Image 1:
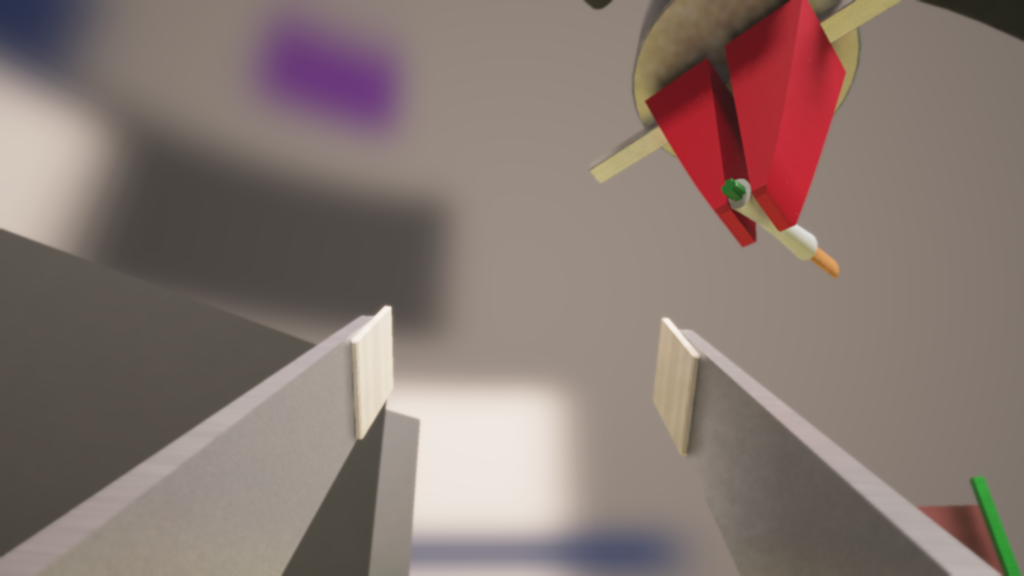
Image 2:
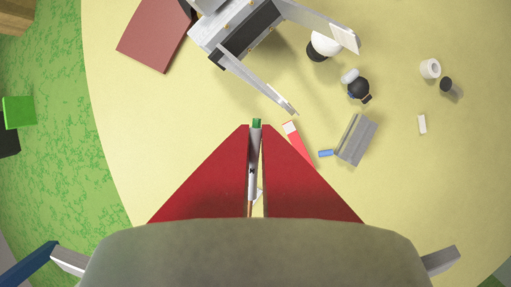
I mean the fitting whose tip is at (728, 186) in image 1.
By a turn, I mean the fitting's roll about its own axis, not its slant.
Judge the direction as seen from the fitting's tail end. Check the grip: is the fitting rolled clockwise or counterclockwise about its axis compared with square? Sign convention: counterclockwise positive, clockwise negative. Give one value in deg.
6.1
